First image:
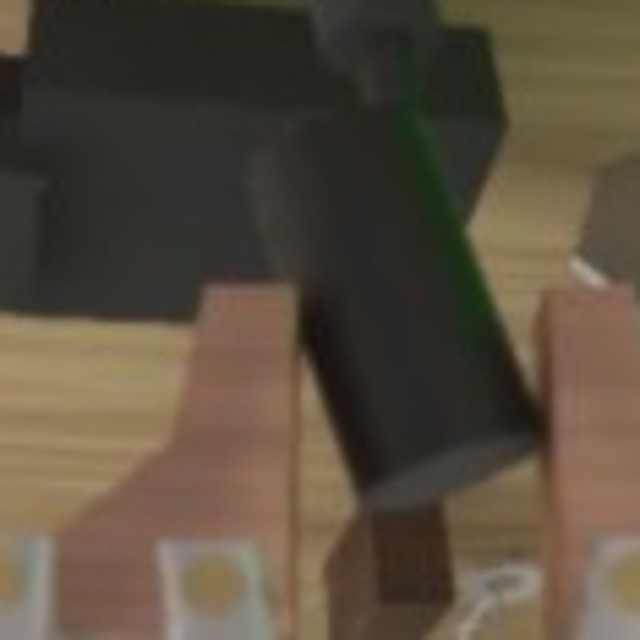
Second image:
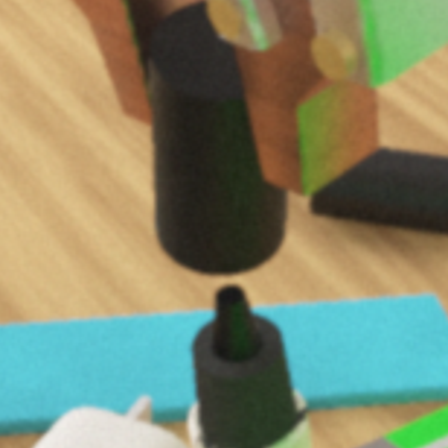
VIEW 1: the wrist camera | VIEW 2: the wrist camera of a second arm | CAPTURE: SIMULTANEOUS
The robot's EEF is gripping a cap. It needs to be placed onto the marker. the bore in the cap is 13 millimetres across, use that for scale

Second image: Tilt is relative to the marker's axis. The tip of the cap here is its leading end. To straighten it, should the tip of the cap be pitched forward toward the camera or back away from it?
The tip should be pitched forward toward the camera.

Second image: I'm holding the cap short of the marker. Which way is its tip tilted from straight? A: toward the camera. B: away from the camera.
B

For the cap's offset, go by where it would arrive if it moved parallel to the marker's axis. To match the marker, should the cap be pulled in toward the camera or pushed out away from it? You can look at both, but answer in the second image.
Pulled in

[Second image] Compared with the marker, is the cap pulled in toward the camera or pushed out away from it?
Pushed out

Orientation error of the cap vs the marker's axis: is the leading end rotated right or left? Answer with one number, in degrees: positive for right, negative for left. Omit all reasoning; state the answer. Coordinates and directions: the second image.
-6
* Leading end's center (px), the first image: (334, 151)
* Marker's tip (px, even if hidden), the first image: (397, 125)
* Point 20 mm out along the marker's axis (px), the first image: (438, 345)
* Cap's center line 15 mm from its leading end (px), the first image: (395, 316)
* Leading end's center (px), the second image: (220, 227)
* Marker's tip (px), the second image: (230, 294)
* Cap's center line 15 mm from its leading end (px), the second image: (221, 136)
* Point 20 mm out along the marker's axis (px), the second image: (210, 158)
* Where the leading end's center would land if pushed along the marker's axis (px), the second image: (224, 251)
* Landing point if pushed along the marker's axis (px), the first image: (328, 111)

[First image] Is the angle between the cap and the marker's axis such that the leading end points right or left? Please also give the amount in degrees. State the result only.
10° left

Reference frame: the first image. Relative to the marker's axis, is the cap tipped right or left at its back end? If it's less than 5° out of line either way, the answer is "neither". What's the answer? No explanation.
Right
